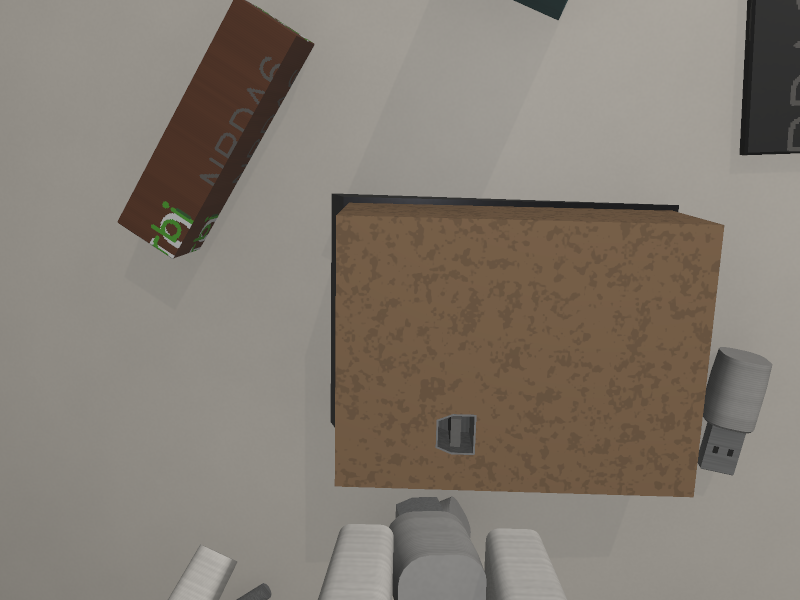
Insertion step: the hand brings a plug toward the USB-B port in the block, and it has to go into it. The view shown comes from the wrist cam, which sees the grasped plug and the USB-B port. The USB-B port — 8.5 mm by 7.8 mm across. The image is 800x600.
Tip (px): [415, 519]
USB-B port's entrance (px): [455, 434]
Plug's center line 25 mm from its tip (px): [437, 580]
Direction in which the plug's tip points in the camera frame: [-0.10, -0.07, 0.99]
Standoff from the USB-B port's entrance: 31.9 mm
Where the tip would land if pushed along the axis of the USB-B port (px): [415, 446]
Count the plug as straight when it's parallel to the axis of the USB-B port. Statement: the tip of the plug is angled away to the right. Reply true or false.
false
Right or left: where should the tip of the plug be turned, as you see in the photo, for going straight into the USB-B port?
right
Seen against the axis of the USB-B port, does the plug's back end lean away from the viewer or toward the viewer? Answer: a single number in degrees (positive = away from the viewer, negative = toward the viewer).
-8
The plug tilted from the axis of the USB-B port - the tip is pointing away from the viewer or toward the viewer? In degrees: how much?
Away, 8 degrees
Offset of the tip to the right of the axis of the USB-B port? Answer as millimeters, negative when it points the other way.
-8.9
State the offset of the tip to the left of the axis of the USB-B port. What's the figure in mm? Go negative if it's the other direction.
8.9
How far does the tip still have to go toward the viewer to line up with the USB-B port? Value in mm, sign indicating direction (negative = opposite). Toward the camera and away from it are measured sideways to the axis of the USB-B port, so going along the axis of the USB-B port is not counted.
2.3
